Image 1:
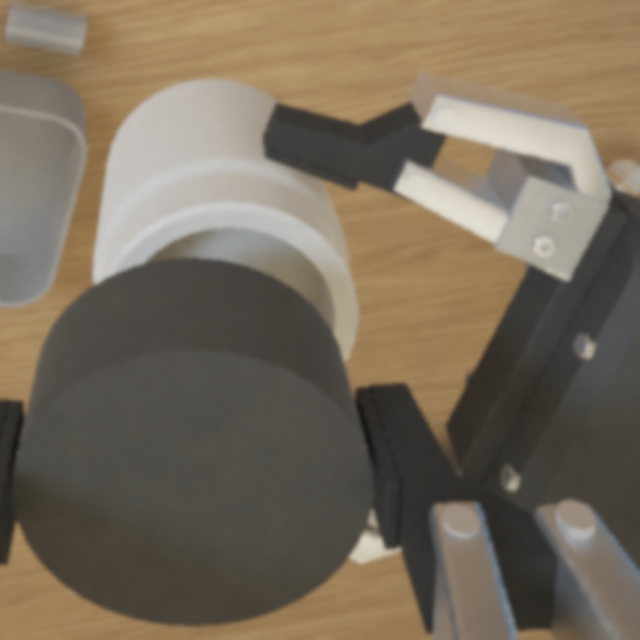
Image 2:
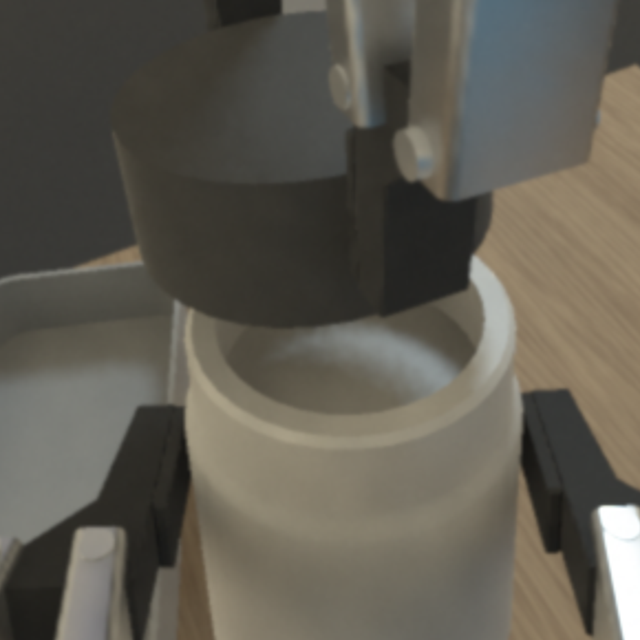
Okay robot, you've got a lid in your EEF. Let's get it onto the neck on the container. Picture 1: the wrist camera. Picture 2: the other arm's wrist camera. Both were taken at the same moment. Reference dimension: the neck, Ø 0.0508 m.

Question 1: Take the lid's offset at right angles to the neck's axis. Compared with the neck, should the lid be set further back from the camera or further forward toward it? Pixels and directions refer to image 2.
Further forward

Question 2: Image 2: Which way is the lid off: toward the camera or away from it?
Away from the camera, 6.4 mm.

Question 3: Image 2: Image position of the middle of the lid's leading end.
(315, 205)

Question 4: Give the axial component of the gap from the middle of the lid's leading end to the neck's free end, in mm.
14.8

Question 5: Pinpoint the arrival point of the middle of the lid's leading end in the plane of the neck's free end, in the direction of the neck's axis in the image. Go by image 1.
(188, 334)

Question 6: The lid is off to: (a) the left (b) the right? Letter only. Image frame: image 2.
a

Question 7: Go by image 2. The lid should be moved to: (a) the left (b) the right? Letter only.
b

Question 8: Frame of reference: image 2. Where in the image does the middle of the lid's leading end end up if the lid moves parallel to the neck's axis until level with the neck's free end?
(319, 283)

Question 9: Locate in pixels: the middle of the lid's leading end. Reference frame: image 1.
(190, 388)

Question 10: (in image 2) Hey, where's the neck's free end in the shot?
(349, 308)

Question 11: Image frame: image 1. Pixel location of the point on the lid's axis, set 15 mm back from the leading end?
(191, 459)

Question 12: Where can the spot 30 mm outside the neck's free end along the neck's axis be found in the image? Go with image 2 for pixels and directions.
(341, 138)

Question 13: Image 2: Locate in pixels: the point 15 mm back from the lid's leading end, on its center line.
(304, 120)

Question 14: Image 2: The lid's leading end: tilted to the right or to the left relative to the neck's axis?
right

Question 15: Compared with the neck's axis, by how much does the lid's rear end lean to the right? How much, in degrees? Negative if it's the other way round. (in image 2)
-3

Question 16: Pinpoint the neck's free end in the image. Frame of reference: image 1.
(227, 324)

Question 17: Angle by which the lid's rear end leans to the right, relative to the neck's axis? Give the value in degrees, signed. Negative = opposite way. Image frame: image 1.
-1

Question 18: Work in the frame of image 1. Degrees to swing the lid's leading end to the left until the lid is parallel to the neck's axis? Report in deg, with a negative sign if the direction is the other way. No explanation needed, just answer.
1
